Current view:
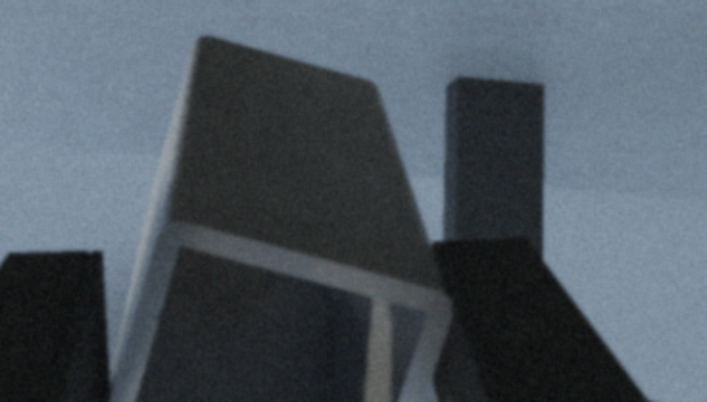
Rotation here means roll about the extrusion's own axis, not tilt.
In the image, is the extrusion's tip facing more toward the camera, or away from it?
Away
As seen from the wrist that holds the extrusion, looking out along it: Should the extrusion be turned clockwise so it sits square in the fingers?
No
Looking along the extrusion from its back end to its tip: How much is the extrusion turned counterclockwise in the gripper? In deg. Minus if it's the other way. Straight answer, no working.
-18
